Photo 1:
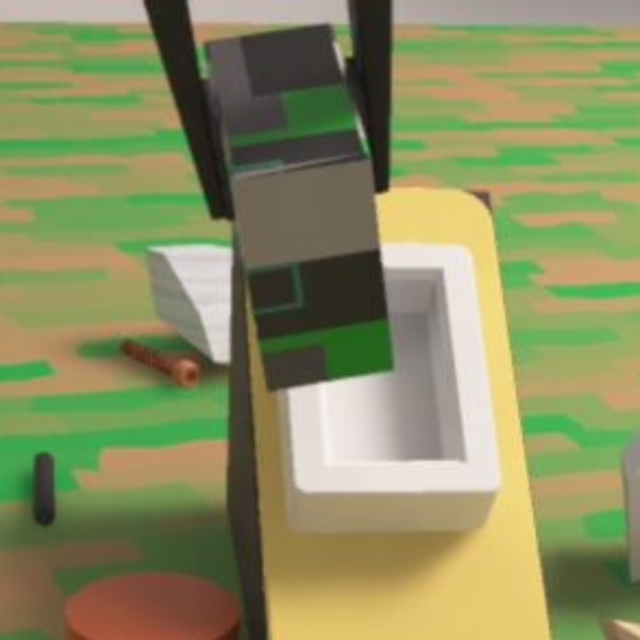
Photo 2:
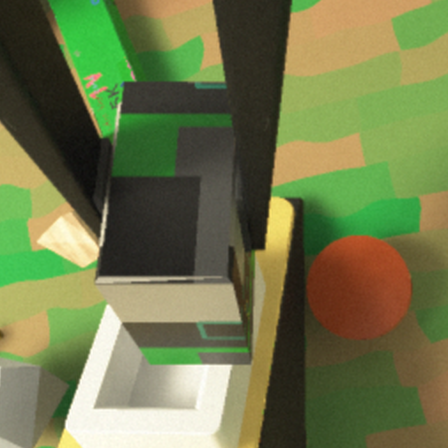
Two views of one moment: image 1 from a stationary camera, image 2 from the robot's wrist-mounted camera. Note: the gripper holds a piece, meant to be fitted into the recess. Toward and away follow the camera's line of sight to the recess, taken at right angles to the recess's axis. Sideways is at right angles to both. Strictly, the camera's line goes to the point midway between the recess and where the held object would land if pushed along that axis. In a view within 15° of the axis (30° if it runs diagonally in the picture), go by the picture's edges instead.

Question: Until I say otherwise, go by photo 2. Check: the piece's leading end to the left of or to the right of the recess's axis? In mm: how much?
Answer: 16 mm right
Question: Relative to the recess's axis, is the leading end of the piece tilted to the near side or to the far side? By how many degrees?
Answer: 19.0° to the far side
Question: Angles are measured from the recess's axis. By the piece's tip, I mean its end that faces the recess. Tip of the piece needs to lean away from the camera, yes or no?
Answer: No
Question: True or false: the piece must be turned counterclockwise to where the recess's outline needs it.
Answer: False
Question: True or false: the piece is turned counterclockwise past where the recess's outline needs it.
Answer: True
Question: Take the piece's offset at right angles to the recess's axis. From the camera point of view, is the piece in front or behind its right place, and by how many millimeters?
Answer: In front, 8 mm
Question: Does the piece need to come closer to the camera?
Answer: No.
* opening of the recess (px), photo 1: (386, 362)
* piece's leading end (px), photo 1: (314, 311)
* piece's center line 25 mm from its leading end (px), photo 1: (300, 214)
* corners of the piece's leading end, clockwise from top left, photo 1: (244, 255), (353, 237), (389, 371), (271, 392)
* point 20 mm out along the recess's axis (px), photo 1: (398, 310)
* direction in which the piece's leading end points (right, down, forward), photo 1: [0.02, 0.70, 0.72]
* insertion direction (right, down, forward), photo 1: [-0.20, 0.49, 0.85]
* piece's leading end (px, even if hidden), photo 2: (206, 281)
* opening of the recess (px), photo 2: (166, 331)
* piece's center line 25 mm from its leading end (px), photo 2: (193, 238)
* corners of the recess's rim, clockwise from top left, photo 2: (144, 271), (224, 268), (193, 403), (101, 402)
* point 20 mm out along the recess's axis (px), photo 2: (144, 288)
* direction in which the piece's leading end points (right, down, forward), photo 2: [0.00, 0.40, 0.92]
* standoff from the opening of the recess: 21 mm
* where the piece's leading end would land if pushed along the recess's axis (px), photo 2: (226, 327)
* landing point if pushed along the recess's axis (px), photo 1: (305, 367)
